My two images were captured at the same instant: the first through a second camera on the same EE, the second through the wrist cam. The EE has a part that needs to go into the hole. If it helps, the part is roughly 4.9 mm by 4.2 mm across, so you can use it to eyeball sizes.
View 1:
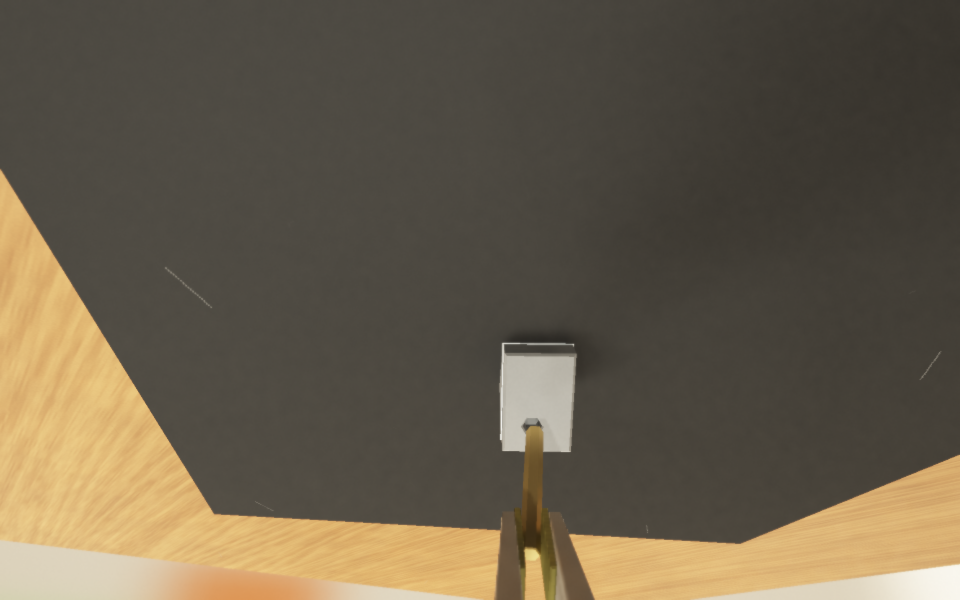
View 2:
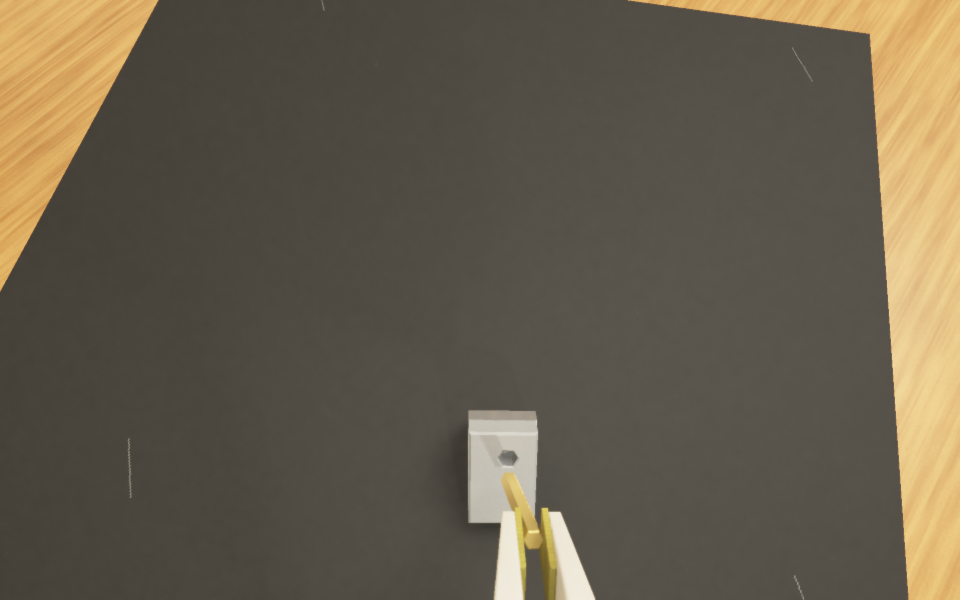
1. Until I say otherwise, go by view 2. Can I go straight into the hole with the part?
No. Tilt the part's back end 7 degrees left and 13 degrees away from the camera, pivoting on its tip. Move the part 2 mm towards the camera. Then push it straight in.
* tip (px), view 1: [534, 431]
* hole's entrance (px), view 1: [532, 426]
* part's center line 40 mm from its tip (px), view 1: [530, 552]
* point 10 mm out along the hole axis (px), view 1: [535, 444]
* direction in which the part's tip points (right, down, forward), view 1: [0.11, -0.50, 0.86]
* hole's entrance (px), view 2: [508, 459]
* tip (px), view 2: [508, 479]
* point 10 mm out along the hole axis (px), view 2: [509, 478]
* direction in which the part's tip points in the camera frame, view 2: [-0.09, -0.05, 0.99]
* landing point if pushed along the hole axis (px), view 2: [507, 466]
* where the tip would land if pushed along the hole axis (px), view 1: [532, 419]
